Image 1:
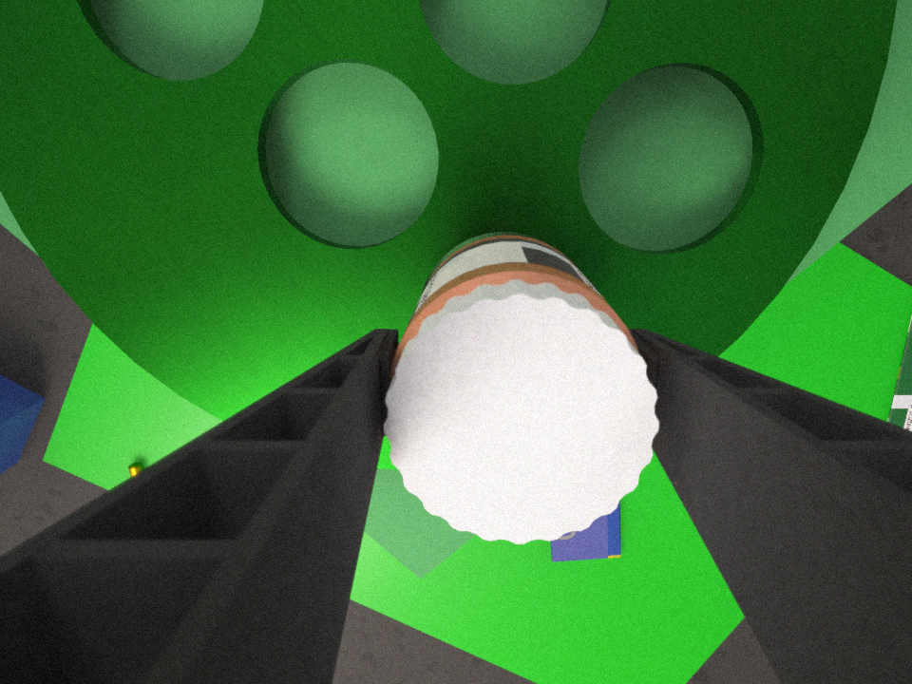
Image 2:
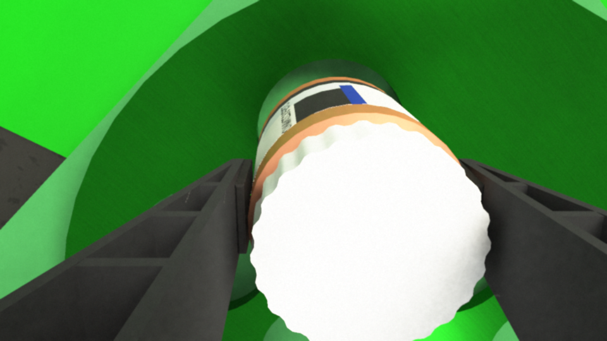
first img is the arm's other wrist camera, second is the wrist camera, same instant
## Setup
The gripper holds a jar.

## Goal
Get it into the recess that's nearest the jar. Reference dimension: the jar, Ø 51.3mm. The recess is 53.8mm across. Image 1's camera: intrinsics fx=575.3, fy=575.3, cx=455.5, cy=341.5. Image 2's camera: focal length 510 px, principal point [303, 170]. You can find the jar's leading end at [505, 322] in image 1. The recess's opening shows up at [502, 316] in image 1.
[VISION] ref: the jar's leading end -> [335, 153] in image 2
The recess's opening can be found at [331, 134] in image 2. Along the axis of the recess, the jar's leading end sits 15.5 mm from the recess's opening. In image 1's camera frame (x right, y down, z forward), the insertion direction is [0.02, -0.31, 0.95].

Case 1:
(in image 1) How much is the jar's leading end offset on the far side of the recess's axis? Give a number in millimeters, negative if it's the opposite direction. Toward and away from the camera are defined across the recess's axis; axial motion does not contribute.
-2.4
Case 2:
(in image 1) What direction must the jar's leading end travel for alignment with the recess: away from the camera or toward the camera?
Away
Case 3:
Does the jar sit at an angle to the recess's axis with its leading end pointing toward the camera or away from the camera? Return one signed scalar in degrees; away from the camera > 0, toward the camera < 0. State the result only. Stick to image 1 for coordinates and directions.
1
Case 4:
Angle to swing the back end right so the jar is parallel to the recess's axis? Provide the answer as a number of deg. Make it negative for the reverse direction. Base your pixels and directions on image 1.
1
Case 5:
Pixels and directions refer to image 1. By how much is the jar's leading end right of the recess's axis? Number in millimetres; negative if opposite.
0.5
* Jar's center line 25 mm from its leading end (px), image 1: [509, 348]
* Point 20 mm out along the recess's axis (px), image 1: [506, 334]
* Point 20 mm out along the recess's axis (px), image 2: [336, 150]
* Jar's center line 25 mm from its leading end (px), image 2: [344, 178]
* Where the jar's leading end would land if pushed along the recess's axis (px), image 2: [331, 141]
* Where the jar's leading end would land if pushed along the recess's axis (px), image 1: [502, 308]
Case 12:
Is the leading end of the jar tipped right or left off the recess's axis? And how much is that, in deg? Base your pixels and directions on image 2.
1 deg left
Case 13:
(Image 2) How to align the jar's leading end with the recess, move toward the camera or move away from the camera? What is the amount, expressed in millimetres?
2.4 mm toward
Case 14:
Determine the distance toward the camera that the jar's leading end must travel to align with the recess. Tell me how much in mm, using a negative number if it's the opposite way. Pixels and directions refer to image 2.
2.4
